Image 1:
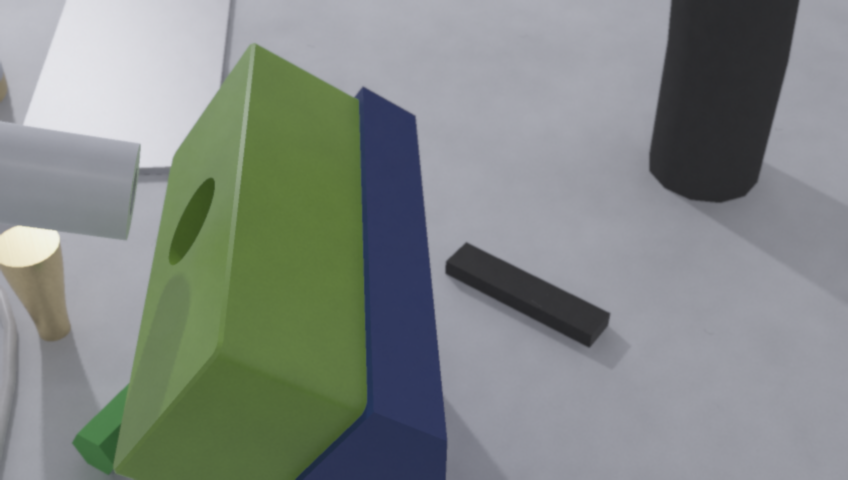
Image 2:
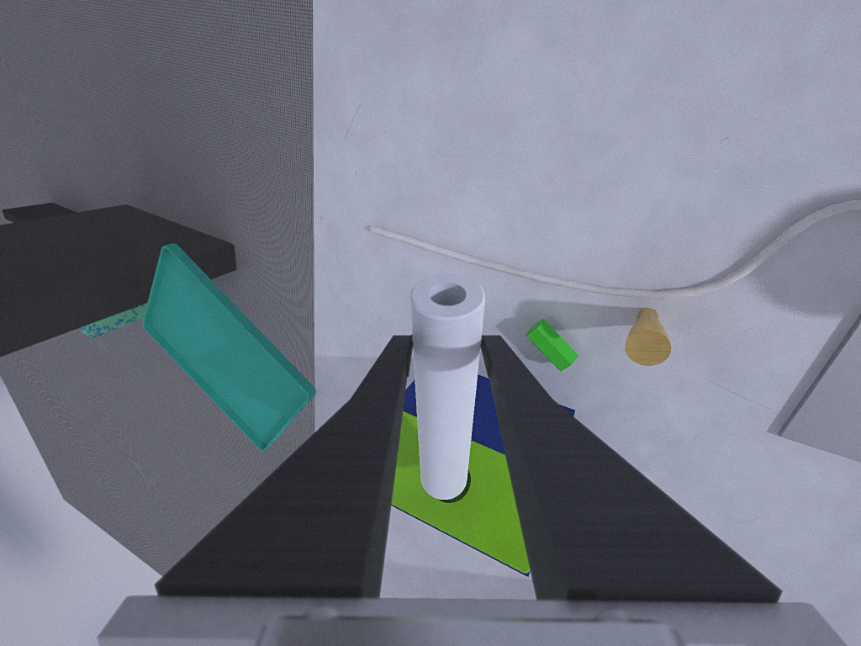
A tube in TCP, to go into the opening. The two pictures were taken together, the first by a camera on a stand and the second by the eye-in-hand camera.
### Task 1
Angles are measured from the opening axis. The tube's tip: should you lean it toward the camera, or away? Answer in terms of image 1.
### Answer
away
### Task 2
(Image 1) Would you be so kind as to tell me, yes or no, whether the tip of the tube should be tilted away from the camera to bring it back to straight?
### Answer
Yes
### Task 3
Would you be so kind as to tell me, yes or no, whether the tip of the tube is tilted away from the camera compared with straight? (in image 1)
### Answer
No
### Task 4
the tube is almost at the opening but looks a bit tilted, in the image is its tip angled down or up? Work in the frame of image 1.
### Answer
its tip is angled up.
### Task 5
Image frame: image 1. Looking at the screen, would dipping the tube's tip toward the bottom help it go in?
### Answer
Yes
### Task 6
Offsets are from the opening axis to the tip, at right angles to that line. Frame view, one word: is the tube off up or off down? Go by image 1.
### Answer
up
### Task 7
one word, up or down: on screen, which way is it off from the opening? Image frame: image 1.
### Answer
up
